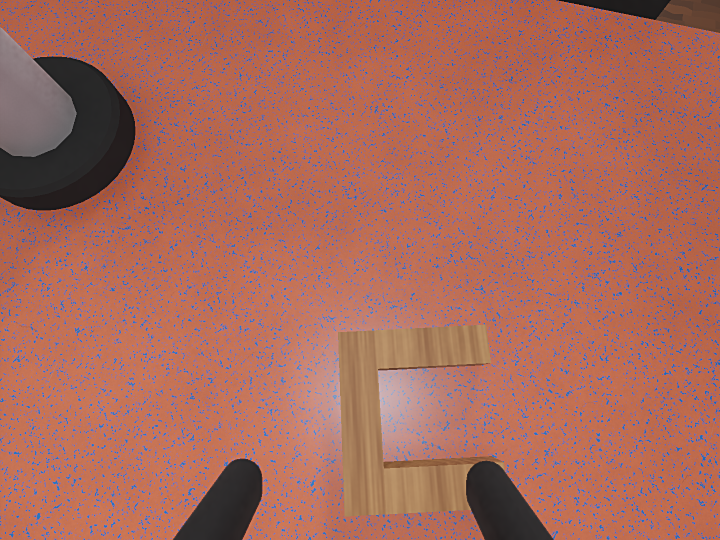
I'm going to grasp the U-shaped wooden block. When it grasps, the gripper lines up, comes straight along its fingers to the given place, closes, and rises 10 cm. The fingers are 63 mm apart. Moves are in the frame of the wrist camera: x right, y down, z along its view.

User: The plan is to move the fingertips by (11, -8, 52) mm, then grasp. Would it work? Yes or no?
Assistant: No

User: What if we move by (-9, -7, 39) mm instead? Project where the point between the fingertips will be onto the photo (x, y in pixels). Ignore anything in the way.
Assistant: (341, 417)

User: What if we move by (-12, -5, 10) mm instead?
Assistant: (326, 453)

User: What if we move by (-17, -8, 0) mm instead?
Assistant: (309, 457)
